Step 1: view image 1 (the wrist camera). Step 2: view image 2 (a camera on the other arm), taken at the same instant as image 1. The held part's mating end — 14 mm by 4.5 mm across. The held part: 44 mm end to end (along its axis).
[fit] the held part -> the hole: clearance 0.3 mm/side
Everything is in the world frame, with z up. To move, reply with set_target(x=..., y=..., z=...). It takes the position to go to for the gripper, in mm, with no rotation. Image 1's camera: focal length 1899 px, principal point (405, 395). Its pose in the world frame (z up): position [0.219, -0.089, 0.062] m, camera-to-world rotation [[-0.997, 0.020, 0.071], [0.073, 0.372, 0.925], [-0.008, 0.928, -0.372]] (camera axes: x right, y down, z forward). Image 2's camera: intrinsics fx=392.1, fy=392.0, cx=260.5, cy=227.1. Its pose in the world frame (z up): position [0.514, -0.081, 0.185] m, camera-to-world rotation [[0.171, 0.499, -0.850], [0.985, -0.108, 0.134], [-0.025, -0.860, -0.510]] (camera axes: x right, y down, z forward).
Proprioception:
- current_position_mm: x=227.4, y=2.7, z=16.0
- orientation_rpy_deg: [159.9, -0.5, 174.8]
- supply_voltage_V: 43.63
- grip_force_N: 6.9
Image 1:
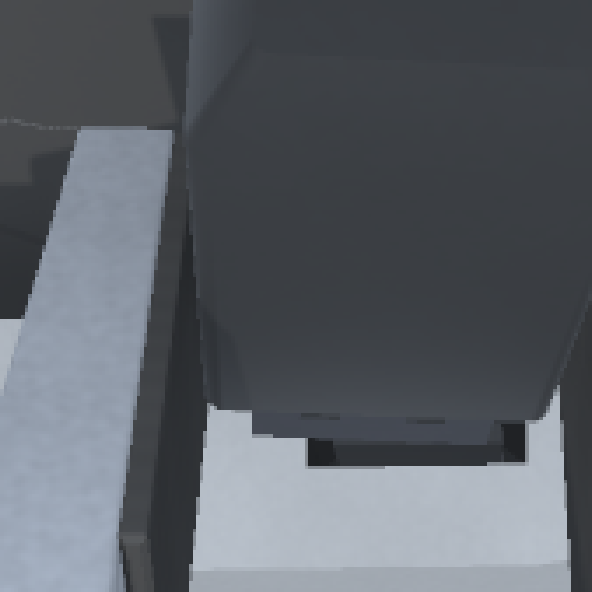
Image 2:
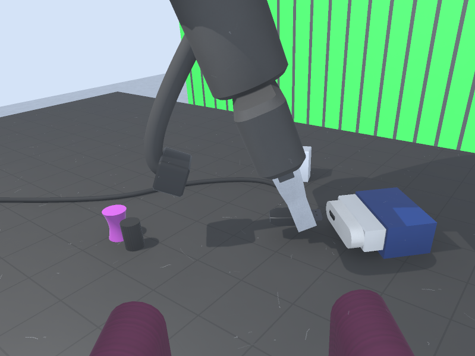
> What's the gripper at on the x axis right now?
227.4
